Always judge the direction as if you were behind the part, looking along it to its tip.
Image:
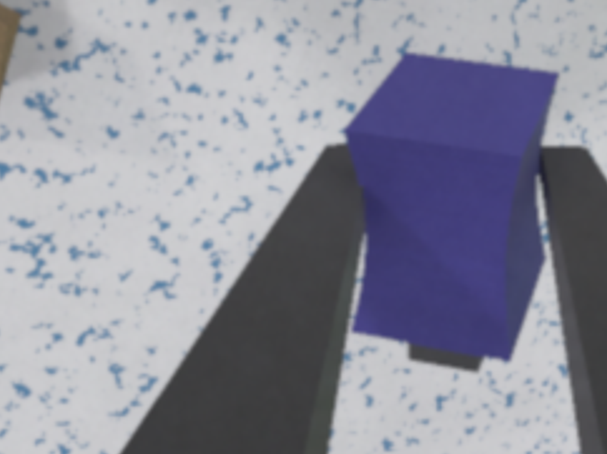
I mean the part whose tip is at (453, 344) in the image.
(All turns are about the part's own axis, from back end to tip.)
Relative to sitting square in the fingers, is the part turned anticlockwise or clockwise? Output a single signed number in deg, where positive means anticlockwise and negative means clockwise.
-15.1
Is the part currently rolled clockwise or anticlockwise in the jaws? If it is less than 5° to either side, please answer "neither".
clockwise
